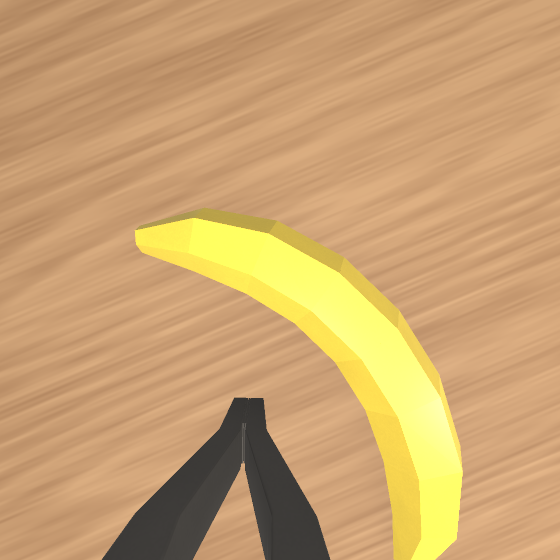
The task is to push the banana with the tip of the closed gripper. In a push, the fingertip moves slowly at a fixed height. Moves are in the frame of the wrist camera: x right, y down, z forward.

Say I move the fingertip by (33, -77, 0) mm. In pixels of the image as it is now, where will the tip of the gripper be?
(330, 225)

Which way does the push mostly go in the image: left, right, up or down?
up

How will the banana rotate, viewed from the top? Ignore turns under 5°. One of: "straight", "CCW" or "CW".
CW
